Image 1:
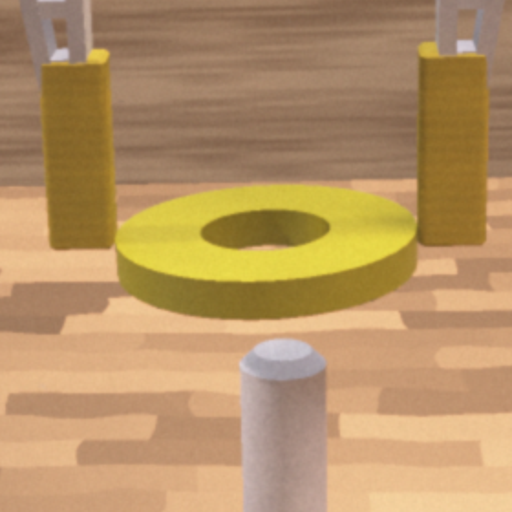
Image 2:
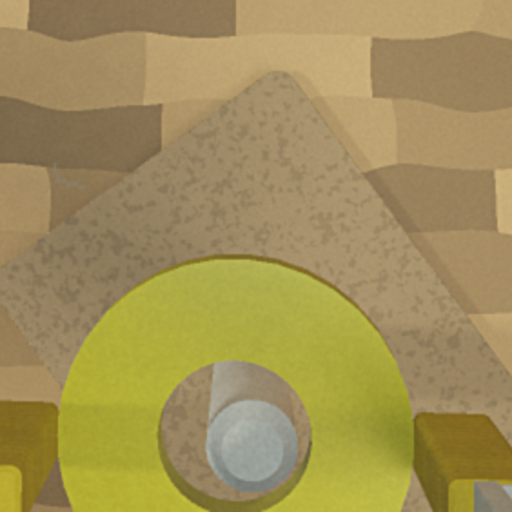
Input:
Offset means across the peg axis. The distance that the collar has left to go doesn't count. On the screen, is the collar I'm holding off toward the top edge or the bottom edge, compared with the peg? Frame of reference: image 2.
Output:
top
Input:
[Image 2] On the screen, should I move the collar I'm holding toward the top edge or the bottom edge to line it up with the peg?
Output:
bottom
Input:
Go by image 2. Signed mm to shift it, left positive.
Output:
-2 mm
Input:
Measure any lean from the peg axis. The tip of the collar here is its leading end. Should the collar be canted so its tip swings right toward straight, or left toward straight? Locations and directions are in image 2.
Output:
Left
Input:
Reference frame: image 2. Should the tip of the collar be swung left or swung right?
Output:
It should be swung left.
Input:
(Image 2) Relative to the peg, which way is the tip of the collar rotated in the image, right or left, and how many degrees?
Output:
Right, 1.5 degrees
